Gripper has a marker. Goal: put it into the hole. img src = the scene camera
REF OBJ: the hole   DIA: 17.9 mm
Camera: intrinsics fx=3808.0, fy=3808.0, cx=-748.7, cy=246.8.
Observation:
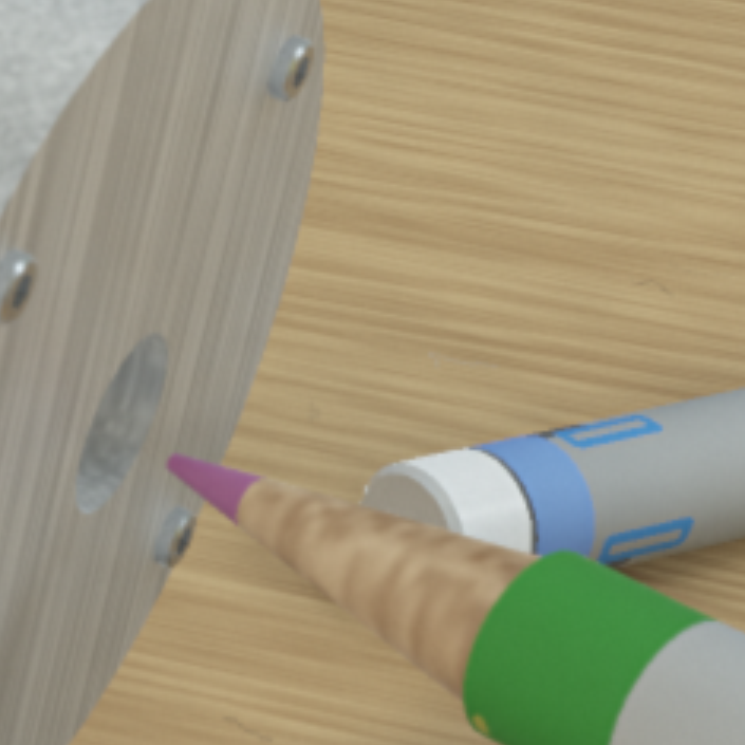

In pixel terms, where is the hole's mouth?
(122, 423)
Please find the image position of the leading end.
(172, 462)
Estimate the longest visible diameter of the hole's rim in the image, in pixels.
194 px
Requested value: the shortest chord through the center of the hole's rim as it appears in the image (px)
56 px
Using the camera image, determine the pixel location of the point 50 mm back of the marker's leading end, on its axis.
(642, 701)
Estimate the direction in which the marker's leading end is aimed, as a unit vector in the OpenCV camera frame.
[-0.58, -0.35, 0.74]
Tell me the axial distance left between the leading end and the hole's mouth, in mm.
6 mm
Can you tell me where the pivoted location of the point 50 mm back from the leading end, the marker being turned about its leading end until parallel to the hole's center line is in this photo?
(717, 687)
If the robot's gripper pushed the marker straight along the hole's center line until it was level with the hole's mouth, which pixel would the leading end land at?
(109, 435)
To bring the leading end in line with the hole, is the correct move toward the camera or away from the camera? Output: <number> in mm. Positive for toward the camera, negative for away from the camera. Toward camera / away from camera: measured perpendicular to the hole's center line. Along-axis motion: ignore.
-2
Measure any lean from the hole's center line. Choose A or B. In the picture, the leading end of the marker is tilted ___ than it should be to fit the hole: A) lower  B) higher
B
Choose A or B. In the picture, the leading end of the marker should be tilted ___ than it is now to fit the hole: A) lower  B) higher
A
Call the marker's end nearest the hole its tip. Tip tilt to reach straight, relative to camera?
19° toward the camera.
